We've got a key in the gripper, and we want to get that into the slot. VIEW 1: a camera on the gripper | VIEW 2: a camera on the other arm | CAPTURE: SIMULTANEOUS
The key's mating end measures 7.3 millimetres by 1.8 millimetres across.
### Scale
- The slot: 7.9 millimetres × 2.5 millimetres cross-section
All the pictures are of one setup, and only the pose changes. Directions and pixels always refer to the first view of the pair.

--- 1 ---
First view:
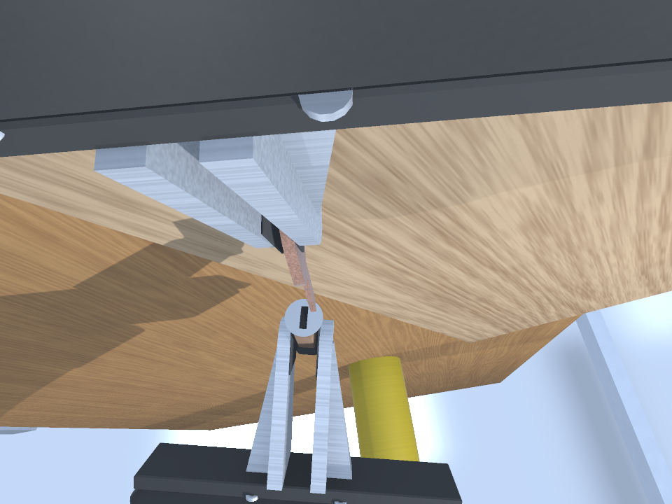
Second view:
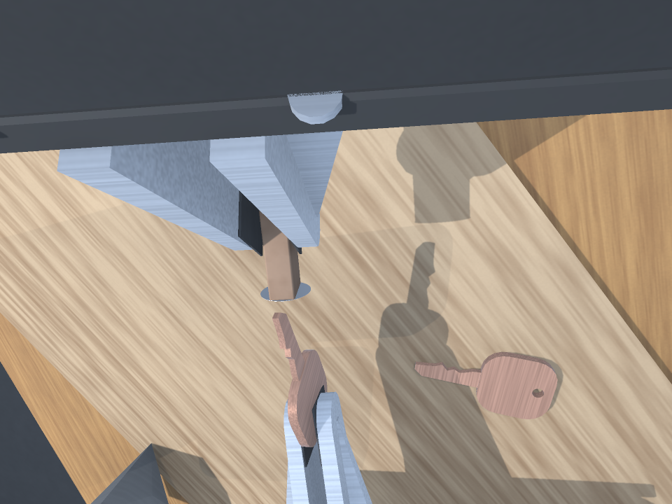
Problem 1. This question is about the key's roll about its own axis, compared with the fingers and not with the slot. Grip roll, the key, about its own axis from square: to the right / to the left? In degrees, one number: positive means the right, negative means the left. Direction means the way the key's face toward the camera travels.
+7
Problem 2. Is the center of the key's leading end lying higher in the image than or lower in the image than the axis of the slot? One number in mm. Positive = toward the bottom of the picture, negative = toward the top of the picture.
-1.0
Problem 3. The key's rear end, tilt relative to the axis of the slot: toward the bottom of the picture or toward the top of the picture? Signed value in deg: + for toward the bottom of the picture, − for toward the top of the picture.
-19
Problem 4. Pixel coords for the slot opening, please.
(303,317)

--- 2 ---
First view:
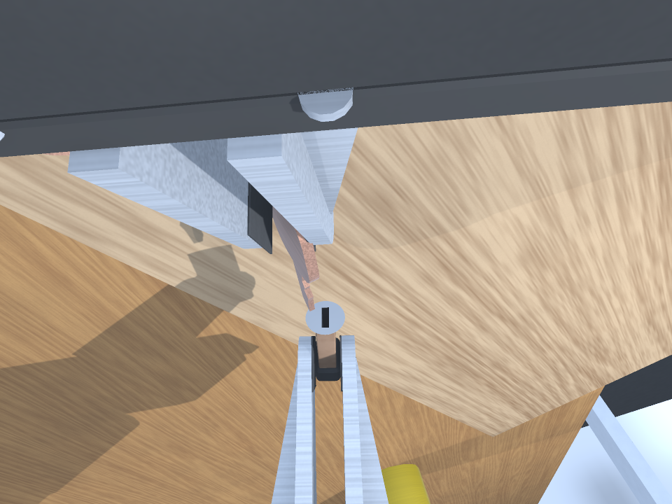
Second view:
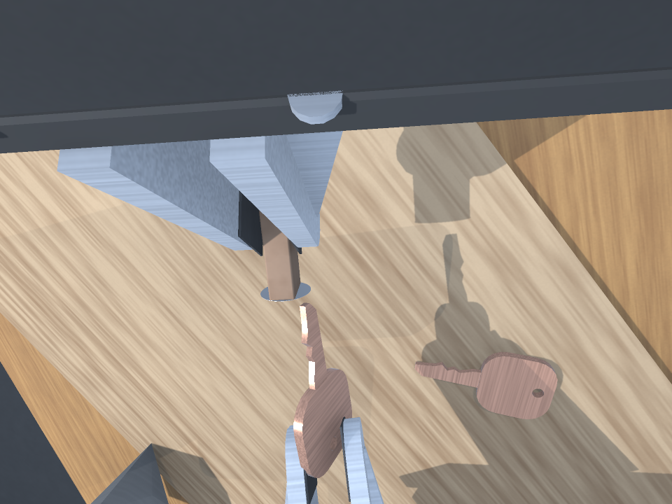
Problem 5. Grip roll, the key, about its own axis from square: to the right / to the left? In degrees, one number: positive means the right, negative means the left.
+28
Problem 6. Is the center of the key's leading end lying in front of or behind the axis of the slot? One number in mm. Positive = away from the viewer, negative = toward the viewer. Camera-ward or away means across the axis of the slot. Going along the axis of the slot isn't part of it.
+1.3
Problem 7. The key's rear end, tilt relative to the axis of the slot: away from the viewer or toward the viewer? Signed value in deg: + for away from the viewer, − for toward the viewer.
0
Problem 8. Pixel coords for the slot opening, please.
(325,317)

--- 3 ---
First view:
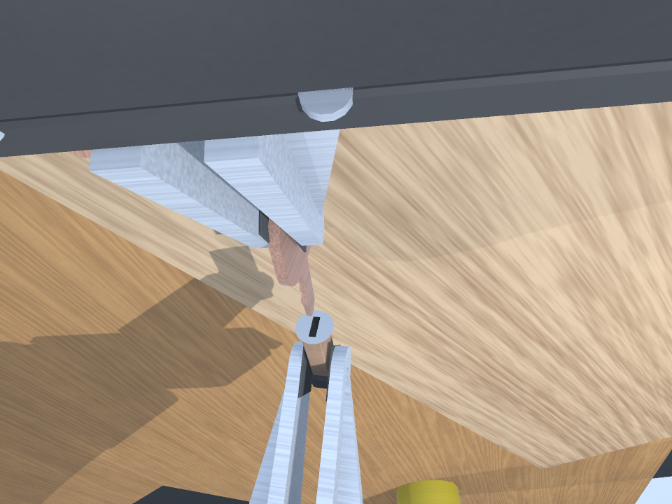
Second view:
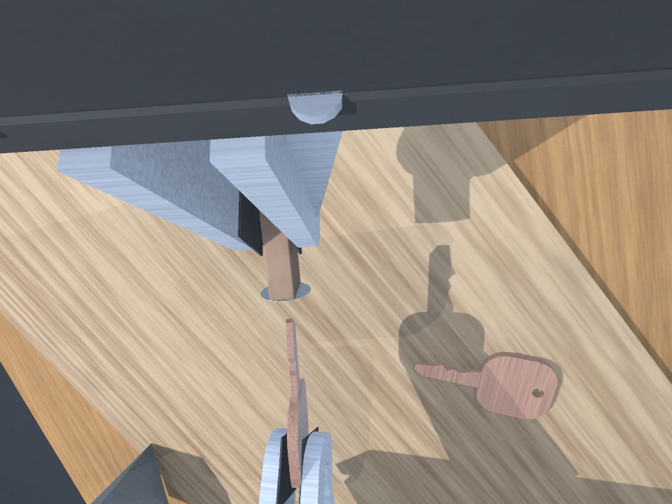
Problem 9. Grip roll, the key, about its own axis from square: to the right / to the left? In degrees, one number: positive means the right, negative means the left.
-11
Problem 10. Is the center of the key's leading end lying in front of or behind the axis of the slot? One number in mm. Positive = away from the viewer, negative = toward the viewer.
-0.1
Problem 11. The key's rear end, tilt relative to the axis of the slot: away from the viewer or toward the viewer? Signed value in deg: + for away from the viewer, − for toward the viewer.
+2
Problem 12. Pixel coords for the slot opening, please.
(314,326)

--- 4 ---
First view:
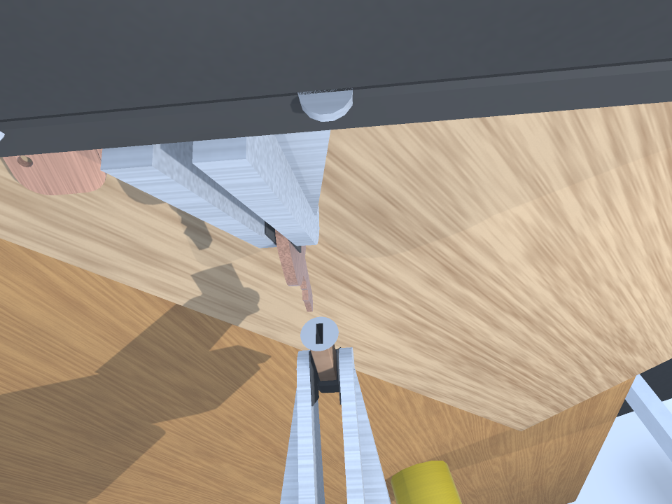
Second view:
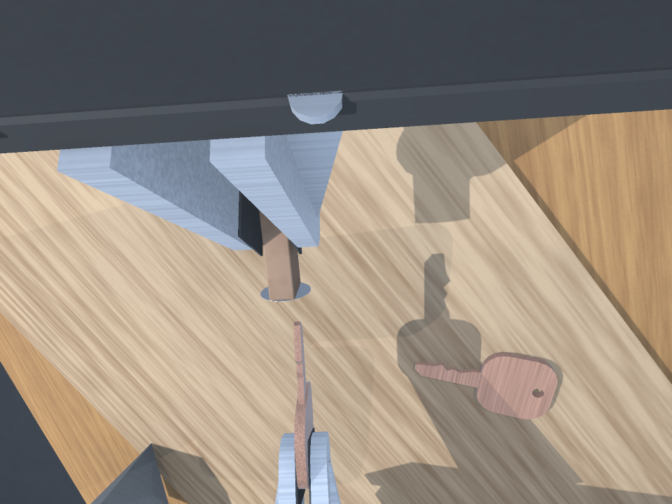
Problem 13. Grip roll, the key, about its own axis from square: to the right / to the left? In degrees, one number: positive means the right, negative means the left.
0
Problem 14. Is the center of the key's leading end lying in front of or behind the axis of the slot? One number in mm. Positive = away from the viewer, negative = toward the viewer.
+3.2
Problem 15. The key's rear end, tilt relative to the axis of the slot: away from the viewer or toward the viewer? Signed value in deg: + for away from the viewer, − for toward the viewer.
+1
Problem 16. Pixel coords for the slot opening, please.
(319,333)

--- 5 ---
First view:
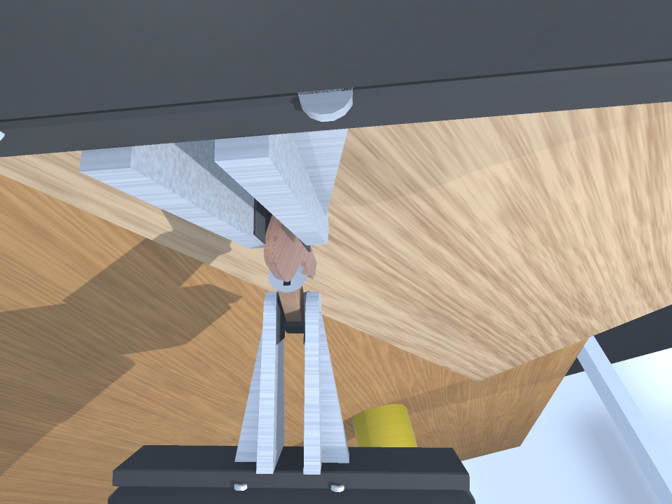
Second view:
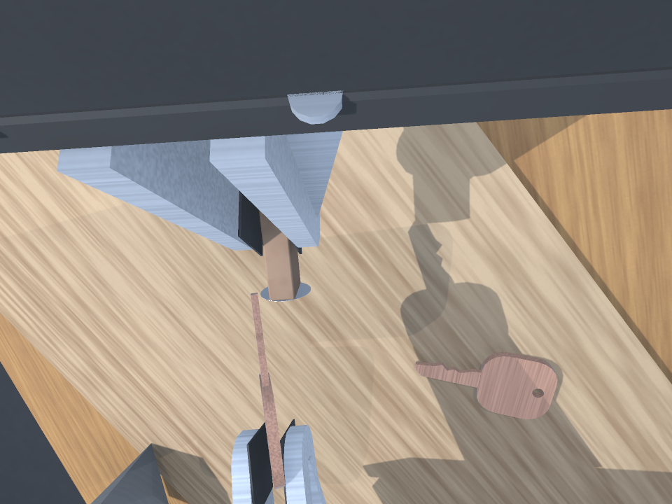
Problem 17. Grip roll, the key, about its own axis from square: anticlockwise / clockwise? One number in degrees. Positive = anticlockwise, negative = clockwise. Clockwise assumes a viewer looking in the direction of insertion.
-18
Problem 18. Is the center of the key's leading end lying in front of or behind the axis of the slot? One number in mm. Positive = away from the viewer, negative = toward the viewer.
-2.0
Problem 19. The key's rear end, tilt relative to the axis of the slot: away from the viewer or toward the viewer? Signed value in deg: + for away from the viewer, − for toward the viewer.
-10
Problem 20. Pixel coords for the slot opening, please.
(287,275)
